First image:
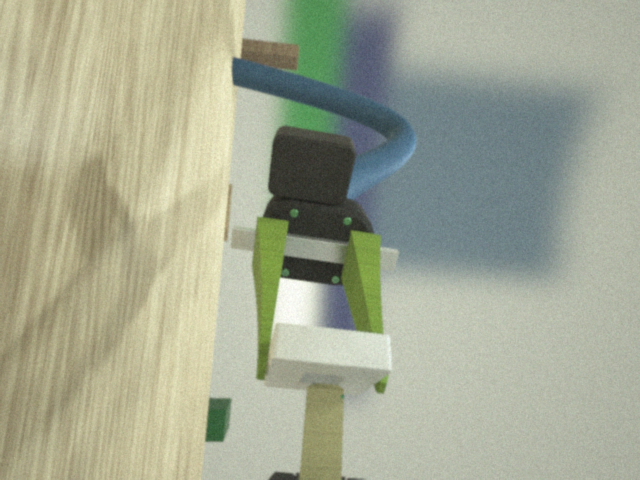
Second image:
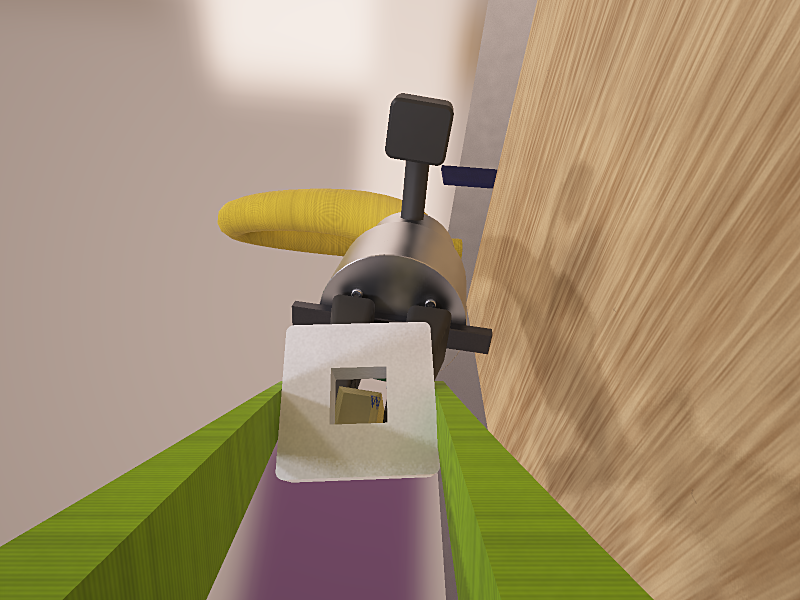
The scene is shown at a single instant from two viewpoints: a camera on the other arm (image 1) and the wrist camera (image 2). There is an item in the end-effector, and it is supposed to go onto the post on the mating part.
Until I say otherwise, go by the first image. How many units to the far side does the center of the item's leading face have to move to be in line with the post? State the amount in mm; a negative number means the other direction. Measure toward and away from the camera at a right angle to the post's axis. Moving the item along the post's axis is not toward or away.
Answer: 1
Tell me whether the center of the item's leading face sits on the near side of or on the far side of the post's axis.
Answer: Near side
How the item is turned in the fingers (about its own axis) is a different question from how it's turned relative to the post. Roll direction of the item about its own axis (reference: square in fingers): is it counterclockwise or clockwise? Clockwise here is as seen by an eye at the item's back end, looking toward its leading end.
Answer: Counterclockwise
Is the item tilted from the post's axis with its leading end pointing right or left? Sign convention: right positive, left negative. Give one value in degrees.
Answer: 1
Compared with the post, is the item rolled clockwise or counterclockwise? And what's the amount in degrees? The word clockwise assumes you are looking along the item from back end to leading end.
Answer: Counterclockwise, 11°
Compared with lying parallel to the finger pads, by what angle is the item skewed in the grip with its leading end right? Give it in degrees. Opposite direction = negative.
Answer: 1
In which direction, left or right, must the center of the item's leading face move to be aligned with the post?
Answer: Right
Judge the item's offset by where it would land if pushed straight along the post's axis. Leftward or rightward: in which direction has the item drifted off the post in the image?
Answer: Leftward
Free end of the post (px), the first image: (325, 386)
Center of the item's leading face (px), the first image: (321, 379)
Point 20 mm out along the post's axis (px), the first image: (328, 332)
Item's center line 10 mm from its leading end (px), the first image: (322, 351)
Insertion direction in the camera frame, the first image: [-0.07, 0.82, -0.56]
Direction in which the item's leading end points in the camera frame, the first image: [-0.05, 0.83, -0.56]
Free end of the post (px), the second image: (355, 409)
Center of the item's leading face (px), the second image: (361, 404)
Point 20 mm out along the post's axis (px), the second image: (347, 392)
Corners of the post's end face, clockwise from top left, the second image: (343, 392), (373, 396), (367, 427), (337, 422)
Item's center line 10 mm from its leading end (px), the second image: (358, 396)
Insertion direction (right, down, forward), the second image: [0.00, 0.43, 0.90]
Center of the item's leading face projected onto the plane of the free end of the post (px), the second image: (361, 405)
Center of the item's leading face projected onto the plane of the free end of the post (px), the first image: (321, 385)
